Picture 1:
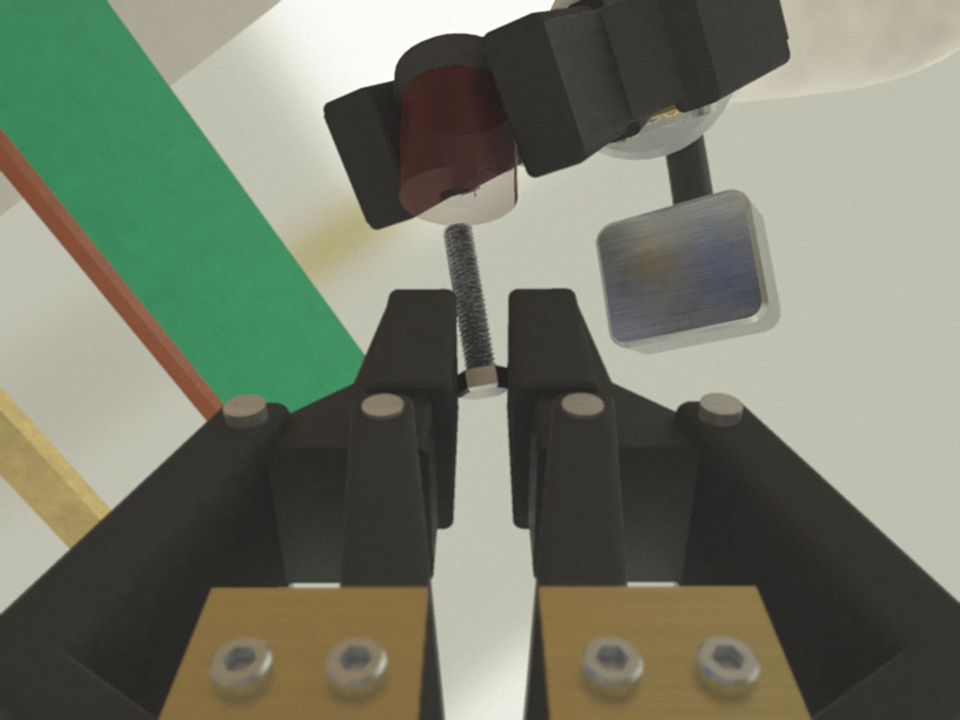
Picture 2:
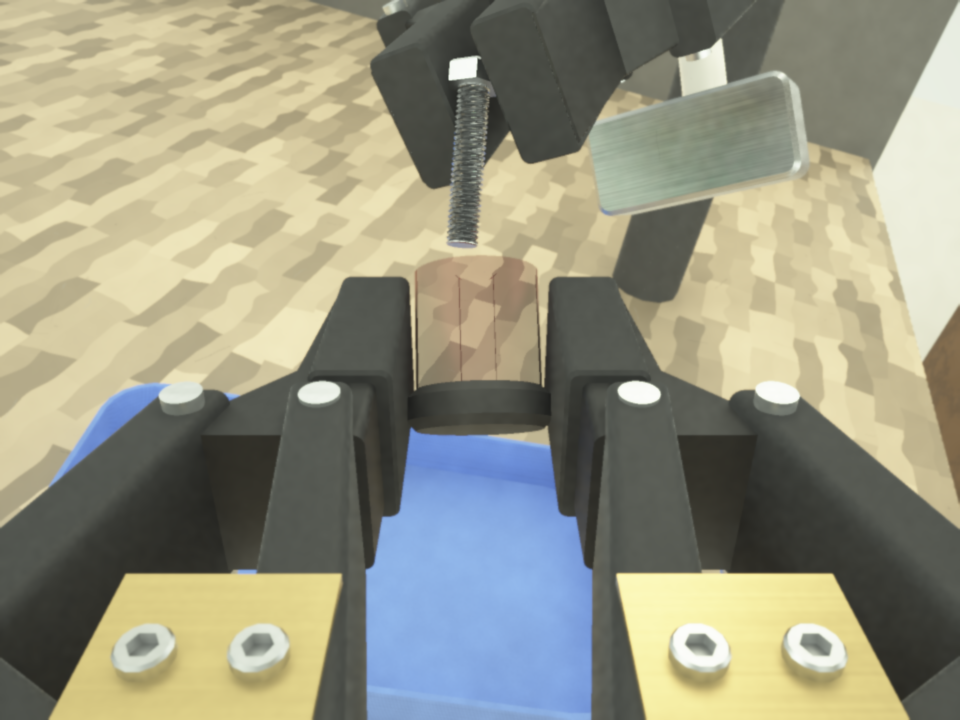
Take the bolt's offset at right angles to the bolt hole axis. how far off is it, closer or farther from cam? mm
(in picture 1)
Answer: farther, 3.5 mm
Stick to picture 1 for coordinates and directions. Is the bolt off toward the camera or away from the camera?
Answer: away from the camera
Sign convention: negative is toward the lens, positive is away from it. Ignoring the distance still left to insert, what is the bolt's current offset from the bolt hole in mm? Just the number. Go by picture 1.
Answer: 3.5
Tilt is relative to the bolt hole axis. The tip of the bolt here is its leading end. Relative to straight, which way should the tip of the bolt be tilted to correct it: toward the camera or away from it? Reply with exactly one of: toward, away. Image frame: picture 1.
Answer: away
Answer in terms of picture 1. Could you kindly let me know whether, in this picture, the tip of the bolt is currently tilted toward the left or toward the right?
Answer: The tip is tilted toward the left.
